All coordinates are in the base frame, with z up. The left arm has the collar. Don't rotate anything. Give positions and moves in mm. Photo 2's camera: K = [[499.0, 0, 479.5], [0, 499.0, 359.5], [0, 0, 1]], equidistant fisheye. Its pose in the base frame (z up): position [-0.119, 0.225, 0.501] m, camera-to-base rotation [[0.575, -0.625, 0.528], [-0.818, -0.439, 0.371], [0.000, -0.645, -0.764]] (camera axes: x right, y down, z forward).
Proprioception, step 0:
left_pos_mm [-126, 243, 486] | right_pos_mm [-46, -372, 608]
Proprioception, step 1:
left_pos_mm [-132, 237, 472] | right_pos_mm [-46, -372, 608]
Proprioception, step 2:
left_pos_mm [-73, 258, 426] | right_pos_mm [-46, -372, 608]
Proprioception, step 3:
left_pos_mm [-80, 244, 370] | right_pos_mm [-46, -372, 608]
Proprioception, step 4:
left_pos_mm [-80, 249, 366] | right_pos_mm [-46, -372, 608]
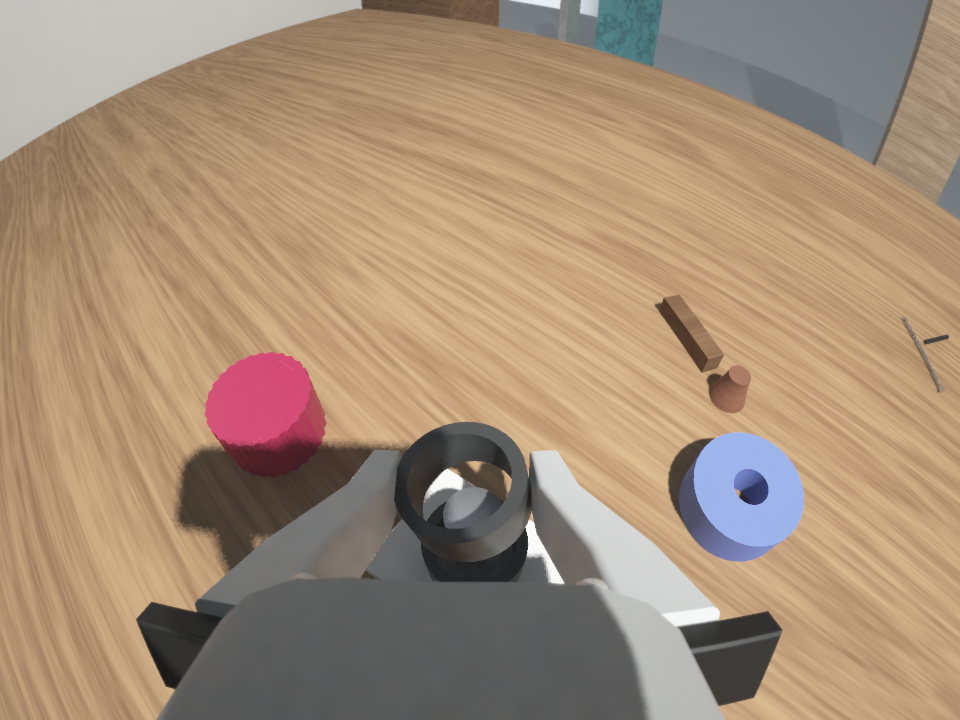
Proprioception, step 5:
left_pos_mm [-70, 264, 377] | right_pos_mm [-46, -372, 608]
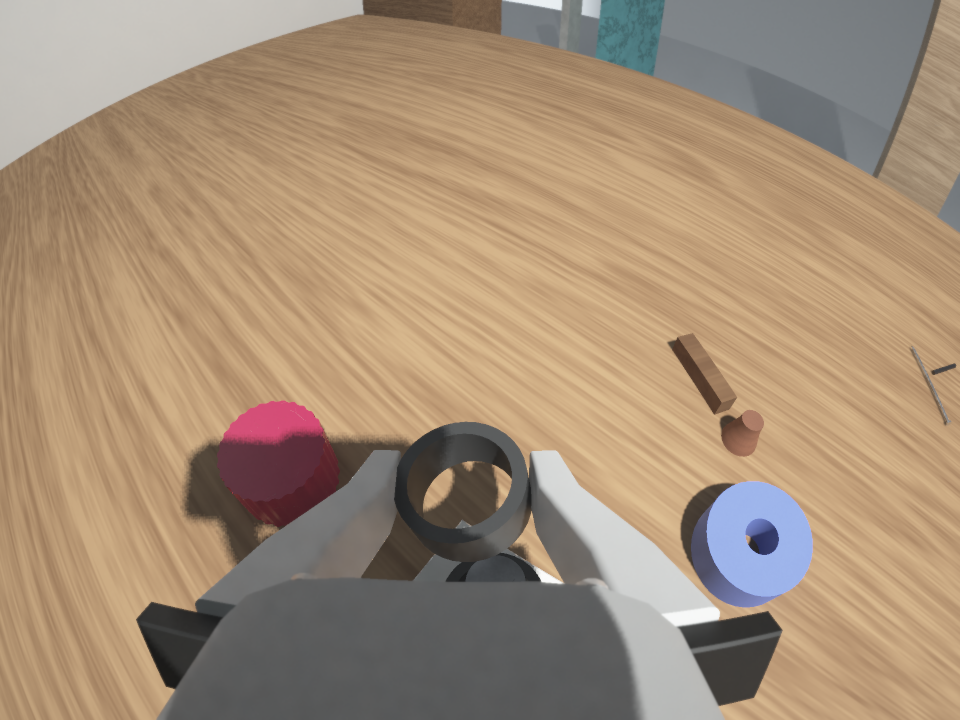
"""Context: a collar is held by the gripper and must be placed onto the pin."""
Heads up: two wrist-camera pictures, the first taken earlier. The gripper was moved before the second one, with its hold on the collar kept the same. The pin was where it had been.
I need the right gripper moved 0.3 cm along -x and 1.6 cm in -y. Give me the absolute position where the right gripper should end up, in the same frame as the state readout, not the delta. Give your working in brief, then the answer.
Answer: Now at [-46, -372, 608]
Move by [-3, -16, 0]
x: -46 - 3 = -49
y: -372 - 16 = -388
z: 608 + 0 = 608
Answer: [-49, -388, 608]
